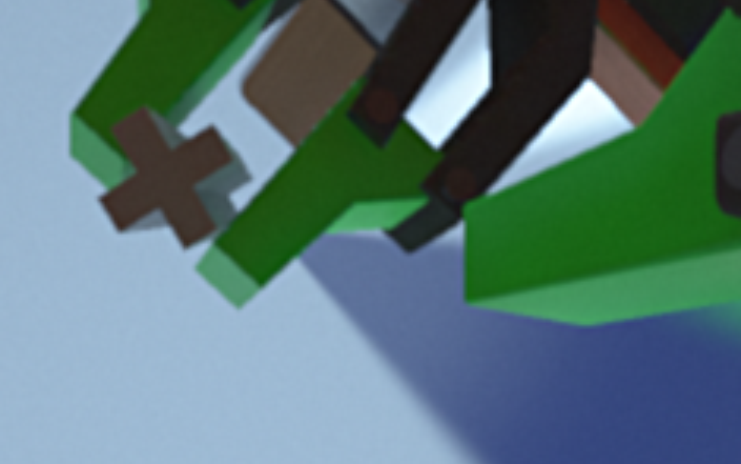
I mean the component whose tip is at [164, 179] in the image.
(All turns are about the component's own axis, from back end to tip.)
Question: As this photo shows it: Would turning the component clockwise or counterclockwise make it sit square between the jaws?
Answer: Counterclockwise

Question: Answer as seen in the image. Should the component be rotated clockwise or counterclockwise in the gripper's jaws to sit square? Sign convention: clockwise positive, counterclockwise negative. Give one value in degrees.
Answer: -16.7

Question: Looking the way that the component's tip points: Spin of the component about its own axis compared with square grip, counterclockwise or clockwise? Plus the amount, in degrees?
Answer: Counterclockwise, 16.7°

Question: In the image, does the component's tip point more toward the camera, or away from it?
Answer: Toward

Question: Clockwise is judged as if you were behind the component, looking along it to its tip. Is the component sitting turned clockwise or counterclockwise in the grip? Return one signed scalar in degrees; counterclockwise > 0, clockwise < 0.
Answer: 16.7
